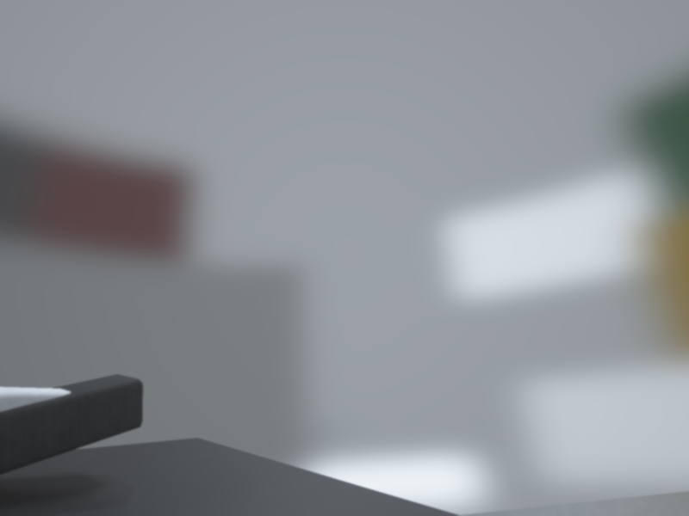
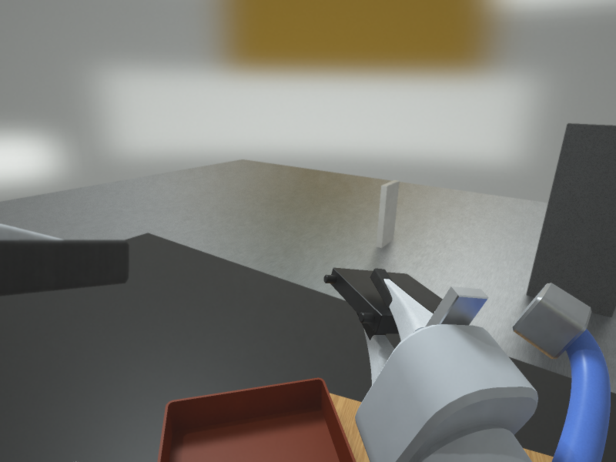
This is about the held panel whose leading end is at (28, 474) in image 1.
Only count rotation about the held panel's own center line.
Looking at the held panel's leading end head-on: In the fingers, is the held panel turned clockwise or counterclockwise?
Counterclockwise

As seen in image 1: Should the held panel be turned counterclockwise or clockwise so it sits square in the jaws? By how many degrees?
Counterclockwise, 15°

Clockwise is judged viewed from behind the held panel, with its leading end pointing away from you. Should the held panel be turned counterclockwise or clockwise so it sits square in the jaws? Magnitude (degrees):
Counterclockwise, 15°

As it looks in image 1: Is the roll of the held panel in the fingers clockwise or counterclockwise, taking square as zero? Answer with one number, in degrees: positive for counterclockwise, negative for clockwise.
-15
